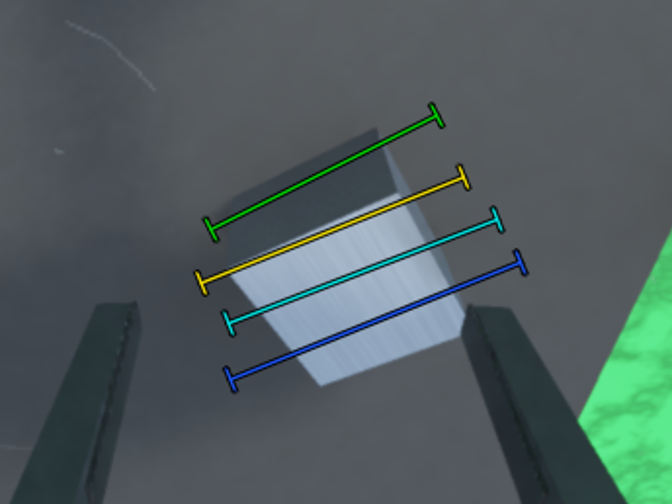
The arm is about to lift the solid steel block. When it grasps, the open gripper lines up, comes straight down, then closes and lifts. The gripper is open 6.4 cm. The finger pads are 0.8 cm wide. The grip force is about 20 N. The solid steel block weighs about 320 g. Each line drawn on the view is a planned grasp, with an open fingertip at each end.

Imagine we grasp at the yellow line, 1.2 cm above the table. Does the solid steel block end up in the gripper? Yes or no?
Yes
